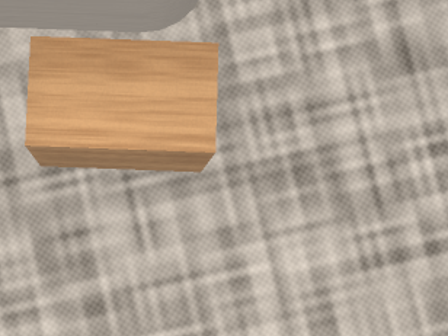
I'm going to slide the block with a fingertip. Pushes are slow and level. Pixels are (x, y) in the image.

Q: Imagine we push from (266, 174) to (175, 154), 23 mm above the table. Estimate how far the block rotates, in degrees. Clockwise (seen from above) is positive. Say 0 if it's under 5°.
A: 17
